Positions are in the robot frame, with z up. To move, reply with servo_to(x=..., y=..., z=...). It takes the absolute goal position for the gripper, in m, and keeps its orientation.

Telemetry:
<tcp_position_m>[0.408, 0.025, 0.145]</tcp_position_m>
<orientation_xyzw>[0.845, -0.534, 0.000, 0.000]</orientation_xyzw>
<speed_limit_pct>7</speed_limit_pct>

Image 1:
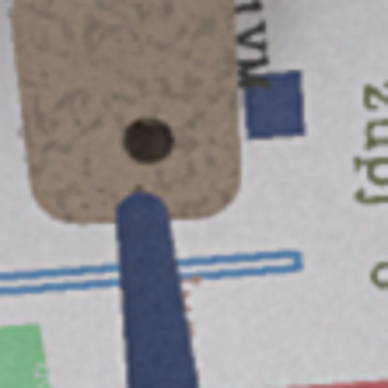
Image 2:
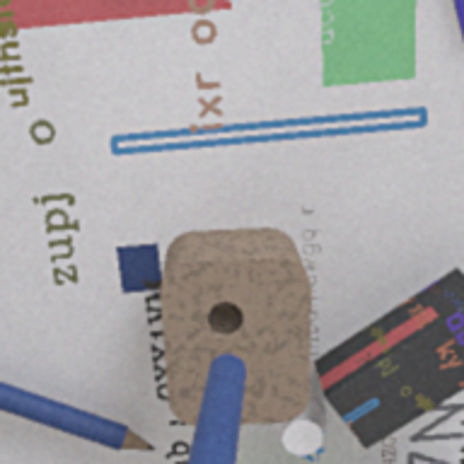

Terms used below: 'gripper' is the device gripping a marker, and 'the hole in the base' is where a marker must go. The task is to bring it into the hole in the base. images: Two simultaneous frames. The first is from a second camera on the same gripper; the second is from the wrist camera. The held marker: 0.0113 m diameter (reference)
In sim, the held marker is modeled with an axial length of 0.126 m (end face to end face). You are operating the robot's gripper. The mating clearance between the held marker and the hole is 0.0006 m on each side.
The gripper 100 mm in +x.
servo_to(x=0.508, y=0.025, z=0.145)

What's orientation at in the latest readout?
[0.845, -0.534, 0.000, 0.000]
